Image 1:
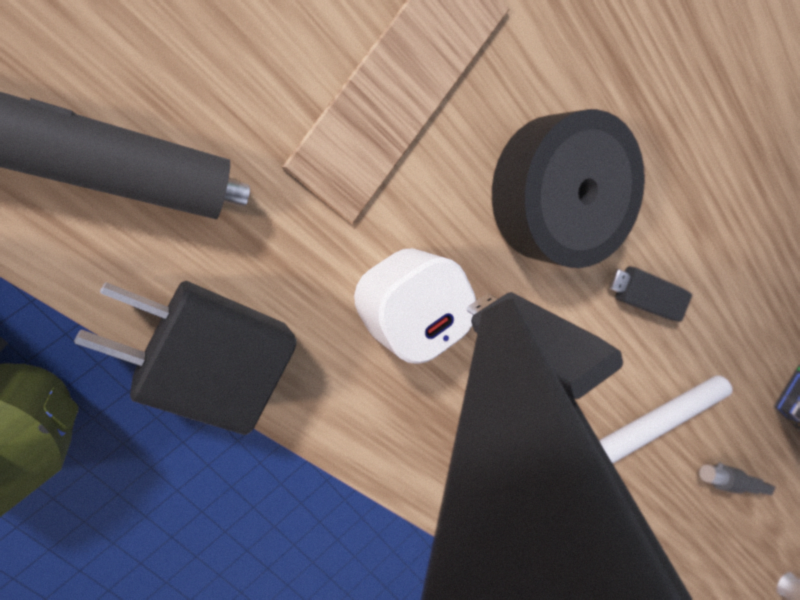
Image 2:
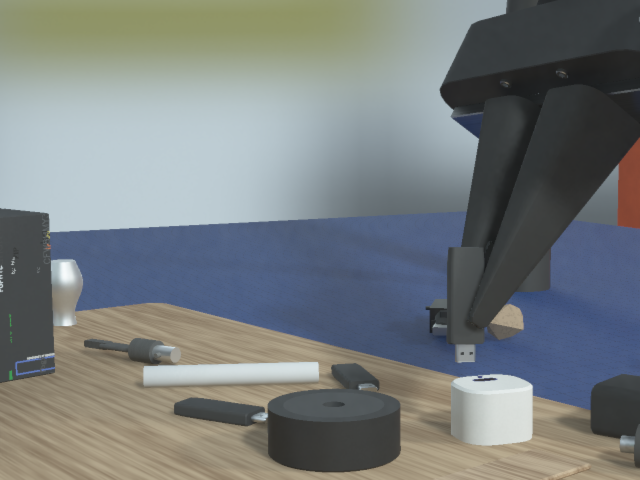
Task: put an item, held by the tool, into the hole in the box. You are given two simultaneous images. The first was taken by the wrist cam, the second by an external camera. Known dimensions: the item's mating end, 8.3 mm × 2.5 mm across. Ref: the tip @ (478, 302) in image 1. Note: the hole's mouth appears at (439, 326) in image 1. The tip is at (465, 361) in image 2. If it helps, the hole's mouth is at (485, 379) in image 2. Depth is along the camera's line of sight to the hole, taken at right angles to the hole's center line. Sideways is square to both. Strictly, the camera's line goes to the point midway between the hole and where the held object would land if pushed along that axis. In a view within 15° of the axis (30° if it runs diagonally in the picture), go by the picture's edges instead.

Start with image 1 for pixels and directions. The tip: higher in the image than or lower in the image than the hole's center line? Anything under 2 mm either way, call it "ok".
Higher
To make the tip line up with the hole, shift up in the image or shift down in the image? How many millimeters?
Down, 10.6 mm
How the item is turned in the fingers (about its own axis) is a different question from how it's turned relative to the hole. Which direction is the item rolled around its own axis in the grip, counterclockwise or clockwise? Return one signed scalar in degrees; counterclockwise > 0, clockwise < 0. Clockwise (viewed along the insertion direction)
-13
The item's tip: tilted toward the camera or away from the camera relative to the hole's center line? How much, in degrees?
Toward, 3°
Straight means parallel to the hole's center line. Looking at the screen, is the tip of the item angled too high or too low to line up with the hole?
Too high
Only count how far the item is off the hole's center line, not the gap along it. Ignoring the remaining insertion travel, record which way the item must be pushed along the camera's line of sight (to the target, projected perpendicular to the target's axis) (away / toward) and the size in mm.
Toward, 2.4 mm
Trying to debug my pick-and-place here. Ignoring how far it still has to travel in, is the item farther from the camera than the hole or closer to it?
Farther
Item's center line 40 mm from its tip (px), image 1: (583, 366)
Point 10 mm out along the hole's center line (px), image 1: (457, 336)
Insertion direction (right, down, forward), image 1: [-0.41, -0.22, 0.88]
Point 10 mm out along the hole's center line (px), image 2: (485, 354)
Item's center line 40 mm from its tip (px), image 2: (465, 257)
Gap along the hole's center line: 8.7 mm
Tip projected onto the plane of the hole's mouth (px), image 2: (465, 383)
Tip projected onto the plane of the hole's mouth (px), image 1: (462, 296)
